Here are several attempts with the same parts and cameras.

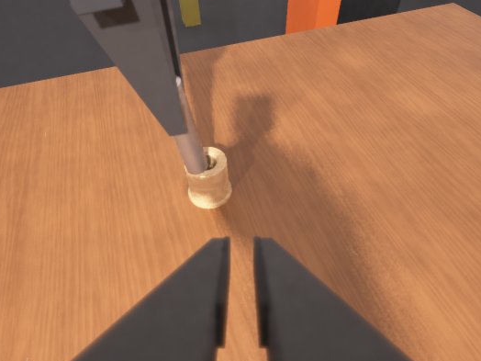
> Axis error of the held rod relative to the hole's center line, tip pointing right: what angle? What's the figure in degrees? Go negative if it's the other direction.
7
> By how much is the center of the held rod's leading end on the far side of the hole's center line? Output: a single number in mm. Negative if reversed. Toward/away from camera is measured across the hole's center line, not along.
-8.6

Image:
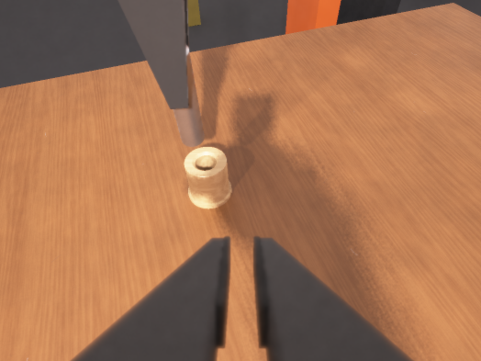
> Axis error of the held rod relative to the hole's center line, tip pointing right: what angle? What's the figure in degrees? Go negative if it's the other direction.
1

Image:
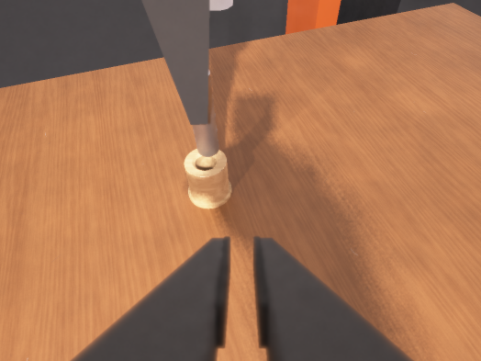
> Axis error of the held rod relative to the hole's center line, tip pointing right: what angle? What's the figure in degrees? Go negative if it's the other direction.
1
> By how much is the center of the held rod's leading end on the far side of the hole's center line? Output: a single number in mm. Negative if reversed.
4.2

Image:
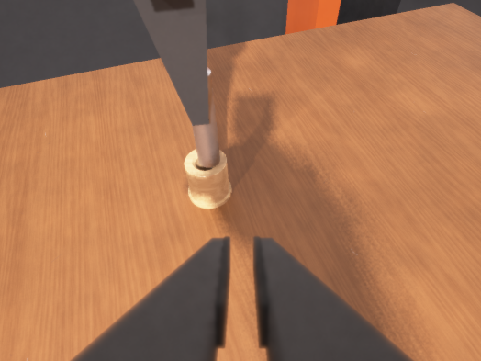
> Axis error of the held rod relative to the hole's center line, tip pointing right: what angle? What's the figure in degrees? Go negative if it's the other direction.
0
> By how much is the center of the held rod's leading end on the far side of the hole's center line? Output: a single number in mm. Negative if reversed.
-4.9

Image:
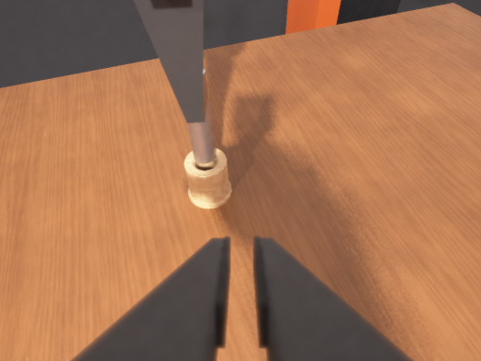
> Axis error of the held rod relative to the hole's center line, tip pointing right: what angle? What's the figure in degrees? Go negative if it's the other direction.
0
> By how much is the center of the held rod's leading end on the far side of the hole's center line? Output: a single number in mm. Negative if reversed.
0.0

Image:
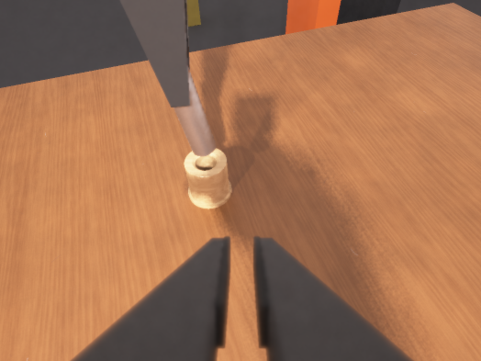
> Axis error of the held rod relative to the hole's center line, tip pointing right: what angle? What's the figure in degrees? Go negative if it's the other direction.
10
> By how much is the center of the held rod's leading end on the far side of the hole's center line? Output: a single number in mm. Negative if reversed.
-15.3

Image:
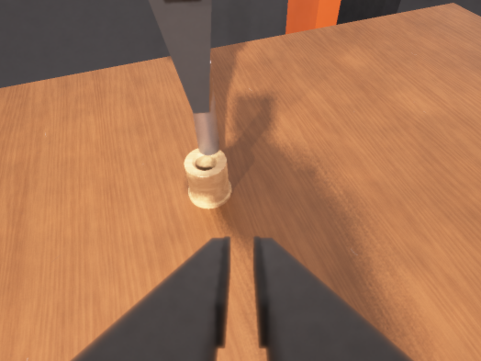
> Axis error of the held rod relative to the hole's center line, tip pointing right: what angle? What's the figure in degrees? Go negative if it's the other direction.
0
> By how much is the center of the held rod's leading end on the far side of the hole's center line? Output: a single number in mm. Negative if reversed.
8.8

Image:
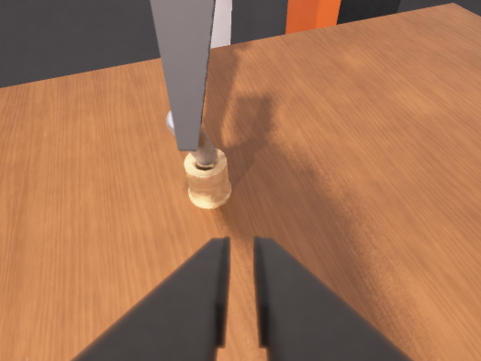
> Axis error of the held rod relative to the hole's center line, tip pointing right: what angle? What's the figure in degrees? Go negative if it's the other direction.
9
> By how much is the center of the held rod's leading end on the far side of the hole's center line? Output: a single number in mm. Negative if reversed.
0.8
